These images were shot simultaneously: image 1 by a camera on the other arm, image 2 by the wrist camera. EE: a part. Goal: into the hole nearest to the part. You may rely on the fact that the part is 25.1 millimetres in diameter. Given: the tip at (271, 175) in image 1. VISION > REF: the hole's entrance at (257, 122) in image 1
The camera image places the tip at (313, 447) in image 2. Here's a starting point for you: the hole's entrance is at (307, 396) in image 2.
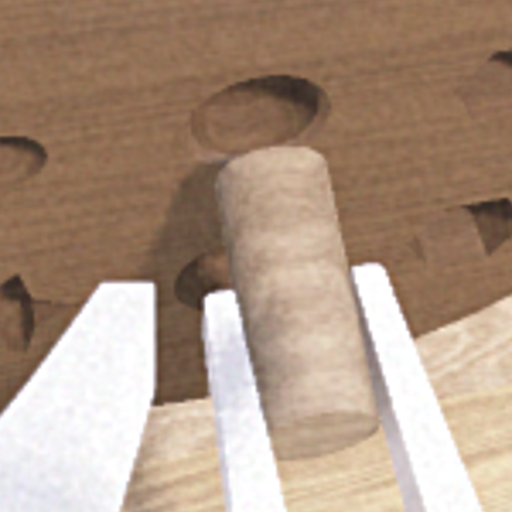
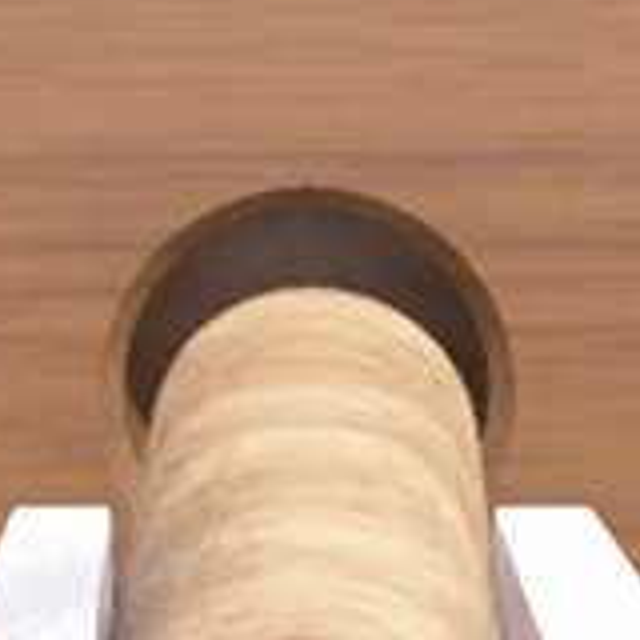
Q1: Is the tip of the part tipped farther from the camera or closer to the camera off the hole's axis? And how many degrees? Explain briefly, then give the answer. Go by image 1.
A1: Tip at (271, 175)
50 mm back along its center line: (311, 400)
If it were straight, that would be at (327, 388)
The difference has a component of 7.5 px farther from the camera
At about 2.13 px/mm, that's 7.5 / 2.13 = 3.5 mm
Its back end leans asin(3.5 / 50) = 4° that way, so its tip points closer to the camera
Answer: closer, 4°
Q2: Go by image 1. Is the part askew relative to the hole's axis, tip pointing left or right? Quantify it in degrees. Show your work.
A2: Tip at (271, 175)
50 mm back along its center line: (311, 400)
If it were straight, that would be at (327, 388)
The difference has a component of 18.5 px left
At about 5.07 px/mm, that's 18.5 / 5.07 = 3.6 mm
Its back end leans asin(3.6 / 50) = 4° that way, so its tip points right
Answer: right, 4°
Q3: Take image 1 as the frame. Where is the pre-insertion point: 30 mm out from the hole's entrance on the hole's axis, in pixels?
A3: (287, 236)
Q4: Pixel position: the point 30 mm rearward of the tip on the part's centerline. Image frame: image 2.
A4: (307, 628)
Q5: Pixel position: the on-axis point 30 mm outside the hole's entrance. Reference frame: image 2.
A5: (325, 518)
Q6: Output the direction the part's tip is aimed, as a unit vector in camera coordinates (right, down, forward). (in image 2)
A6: [0.06, -0.09, 0.99]
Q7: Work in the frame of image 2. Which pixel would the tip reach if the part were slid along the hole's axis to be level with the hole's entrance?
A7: (305, 393)
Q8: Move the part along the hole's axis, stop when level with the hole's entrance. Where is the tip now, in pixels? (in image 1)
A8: (257, 122)
